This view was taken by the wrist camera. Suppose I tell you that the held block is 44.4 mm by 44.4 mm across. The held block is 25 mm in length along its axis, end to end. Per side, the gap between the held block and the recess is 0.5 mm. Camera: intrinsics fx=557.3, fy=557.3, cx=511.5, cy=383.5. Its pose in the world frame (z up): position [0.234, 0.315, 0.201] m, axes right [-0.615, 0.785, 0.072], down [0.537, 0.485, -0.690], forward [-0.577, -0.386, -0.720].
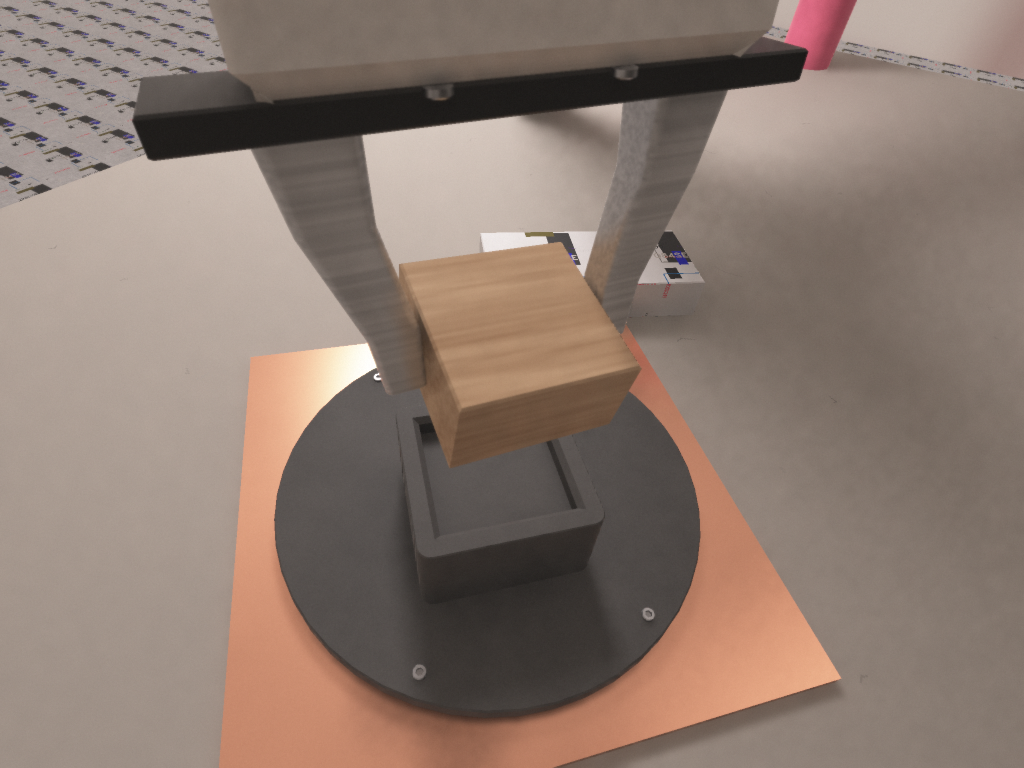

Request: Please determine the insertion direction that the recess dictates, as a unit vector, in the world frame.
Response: [0.00, 0.00, -1.00]
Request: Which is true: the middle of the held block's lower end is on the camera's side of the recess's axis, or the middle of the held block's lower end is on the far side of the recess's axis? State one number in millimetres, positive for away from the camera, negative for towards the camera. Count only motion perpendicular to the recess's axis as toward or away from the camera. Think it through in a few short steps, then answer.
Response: Lower end at [501, 377], recess at [494, 461]
Gap along the axis ≈ 49.0 mm
Pushed straight in, it lands at [492, 479]
Its miss has a component of 19.0 px towards the camera
Scale that way ≈ 2.44 px/mm
Offset = 19.0 / 2.44 = 7.8 mm
=> -7.8
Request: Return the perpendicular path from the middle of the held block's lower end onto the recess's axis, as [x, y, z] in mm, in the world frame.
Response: [-6.4, -4.4, 0.0]
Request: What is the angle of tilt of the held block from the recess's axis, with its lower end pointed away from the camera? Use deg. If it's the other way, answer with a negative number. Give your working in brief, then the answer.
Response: Lower end at [501, 377]
20 mm back along its center line: [514, 328]
If it were straight, that would be at [505, 320]
The difference has a component of 6.5 px towards the camera
At about 2.65 px/mm, that's 6.5 / 2.65 = 2.5 mm
Its tail end leans asin(2.5 / 20) = 7° that way, so its lower end points away from the camera
=> 7
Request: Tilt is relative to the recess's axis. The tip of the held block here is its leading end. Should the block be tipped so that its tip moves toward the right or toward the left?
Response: Its tip should move toward the right.
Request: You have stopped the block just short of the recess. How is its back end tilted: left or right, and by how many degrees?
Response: Right, 6°
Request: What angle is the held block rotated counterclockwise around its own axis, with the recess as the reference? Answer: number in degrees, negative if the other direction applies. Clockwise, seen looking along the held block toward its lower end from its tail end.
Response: 9
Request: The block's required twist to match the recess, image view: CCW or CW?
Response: CW
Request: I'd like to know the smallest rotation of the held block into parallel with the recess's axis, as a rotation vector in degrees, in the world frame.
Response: [9, -2, 0]
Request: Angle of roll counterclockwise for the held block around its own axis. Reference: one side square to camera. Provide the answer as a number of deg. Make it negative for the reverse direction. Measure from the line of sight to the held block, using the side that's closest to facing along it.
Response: 34
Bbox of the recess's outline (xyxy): [418, 403, 578, 532]
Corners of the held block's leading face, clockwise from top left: [400, 332], [540, 307], [605, 423], [451, 466]
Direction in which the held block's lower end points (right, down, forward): [-0.17, 0.58, 0.79]
